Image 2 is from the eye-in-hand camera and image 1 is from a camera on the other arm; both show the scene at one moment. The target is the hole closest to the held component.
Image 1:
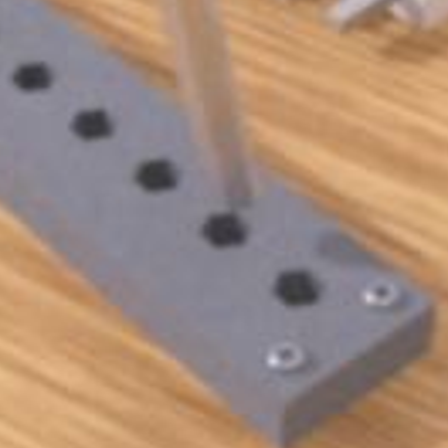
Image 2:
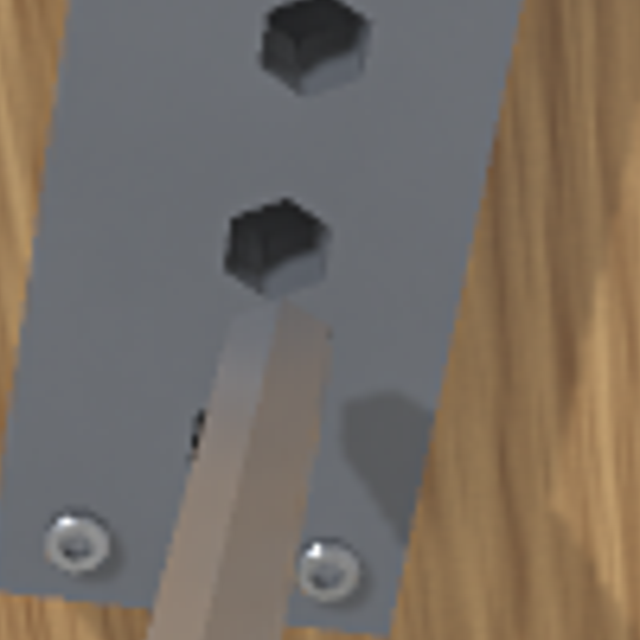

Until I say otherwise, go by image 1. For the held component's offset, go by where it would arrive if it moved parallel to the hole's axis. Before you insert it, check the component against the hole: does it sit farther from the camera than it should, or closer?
Closer
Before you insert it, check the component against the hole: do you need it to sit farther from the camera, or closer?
Farther
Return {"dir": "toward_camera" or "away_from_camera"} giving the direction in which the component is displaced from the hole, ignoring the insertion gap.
{"dir": "toward_camera"}
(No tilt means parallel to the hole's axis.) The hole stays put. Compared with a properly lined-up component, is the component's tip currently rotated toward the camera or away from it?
The tip is rotated 6° away from the camera.
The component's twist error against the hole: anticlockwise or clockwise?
The twist error is anticlockwise.
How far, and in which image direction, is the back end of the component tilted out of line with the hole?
9° to the left
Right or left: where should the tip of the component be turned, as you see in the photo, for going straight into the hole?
left
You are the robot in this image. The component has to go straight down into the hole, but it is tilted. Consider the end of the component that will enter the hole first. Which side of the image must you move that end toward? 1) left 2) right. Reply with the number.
1
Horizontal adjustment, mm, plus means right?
-1.5 mm
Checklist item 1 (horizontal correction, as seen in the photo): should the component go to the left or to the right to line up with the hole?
Left
